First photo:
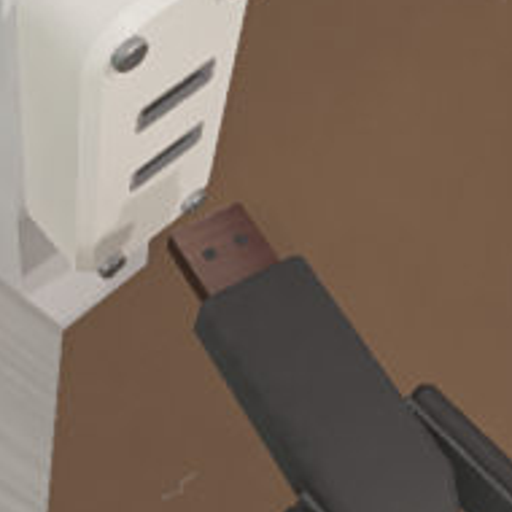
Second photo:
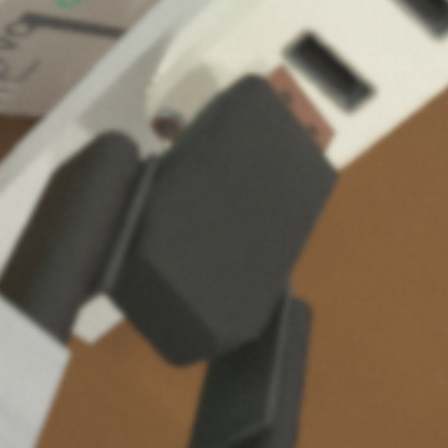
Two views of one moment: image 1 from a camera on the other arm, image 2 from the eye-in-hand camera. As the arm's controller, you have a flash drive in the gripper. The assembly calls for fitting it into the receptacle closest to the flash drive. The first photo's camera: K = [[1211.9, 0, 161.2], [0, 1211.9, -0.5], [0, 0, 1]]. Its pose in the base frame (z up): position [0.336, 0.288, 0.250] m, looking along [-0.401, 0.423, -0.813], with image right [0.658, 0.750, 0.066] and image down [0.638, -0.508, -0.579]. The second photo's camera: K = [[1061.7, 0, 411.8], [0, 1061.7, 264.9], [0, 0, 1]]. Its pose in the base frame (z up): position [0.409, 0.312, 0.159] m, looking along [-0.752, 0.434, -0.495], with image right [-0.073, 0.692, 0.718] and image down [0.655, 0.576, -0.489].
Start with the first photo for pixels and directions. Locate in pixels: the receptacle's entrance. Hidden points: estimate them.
(166, 156)
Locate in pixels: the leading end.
(202, 223)
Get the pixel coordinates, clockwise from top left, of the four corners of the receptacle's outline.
(135, 172), (200, 124), (196, 141), (133, 188)
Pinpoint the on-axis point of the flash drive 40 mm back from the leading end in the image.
(364, 467)
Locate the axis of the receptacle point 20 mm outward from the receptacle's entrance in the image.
(259, 252)
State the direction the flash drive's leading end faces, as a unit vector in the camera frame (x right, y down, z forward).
[-0.50, -0.68, 0.53]
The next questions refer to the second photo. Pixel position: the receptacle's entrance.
(329, 72)
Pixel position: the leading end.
(298, 106)
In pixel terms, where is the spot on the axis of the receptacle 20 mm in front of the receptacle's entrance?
(309, 153)
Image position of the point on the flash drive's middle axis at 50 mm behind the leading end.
(164, 303)
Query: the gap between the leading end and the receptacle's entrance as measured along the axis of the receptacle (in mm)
11.2 mm
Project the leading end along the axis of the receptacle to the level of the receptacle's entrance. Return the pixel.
(310, 63)
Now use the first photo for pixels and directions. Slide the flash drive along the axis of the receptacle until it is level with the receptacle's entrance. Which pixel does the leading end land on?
(151, 170)
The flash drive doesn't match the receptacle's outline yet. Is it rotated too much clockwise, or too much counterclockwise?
It's rotated too much clockwise.
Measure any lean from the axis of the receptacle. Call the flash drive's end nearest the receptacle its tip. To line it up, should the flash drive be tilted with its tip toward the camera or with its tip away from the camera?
Tilt it 8° with its tip toward the camera.
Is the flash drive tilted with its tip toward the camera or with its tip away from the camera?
It's tilted 8° with its tip away from the camera.
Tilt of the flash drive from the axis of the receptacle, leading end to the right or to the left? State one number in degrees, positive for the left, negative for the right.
-9
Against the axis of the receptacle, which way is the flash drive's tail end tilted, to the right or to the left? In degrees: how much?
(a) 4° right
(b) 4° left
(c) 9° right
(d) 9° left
d
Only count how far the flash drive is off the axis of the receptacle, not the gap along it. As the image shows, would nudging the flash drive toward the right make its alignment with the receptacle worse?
No
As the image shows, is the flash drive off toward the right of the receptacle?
No
